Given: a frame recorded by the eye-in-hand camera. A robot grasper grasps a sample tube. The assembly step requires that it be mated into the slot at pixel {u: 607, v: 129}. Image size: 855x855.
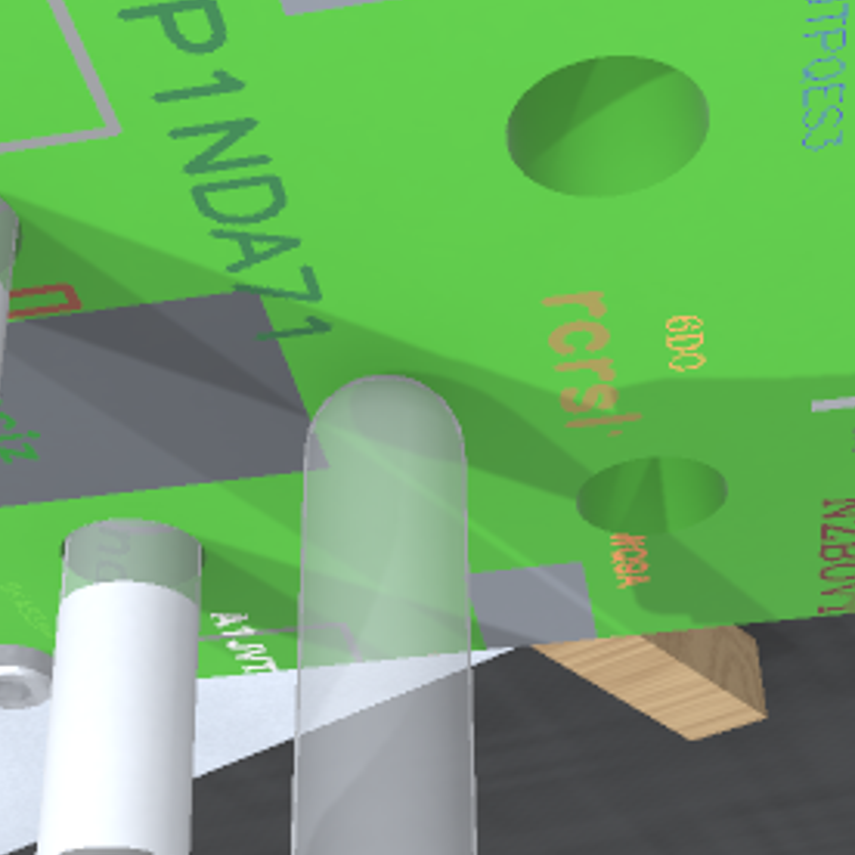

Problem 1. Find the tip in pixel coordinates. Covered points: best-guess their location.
[385, 391]

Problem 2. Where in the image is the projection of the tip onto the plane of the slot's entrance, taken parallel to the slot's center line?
[385, 388]

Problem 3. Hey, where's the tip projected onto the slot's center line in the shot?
[607, 133]

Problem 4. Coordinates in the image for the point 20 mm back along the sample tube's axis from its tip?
[384, 737]

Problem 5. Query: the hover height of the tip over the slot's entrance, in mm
0.2 mm

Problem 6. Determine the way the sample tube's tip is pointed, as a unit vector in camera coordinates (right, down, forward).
[0.00, -0.82, 0.57]

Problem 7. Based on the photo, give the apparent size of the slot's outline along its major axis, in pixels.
205 px

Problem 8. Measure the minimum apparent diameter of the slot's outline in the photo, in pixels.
139 px

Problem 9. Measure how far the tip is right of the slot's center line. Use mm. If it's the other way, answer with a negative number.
-11.4

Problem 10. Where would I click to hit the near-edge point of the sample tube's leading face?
[381, 369]

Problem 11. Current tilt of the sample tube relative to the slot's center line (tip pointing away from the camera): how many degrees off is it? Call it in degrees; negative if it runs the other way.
2

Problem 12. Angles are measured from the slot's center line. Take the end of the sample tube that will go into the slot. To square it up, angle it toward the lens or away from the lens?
Toward the lens

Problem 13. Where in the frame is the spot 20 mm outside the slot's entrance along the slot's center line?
[653, 525]

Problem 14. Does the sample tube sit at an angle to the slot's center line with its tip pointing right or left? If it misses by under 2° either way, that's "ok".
ok

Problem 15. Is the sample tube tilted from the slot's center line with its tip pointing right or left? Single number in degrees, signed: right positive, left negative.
1

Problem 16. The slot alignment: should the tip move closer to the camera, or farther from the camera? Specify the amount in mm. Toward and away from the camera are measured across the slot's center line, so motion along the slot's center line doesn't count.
Closer, 18.5 mm

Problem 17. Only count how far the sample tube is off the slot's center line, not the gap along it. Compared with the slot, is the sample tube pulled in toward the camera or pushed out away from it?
Pushed out
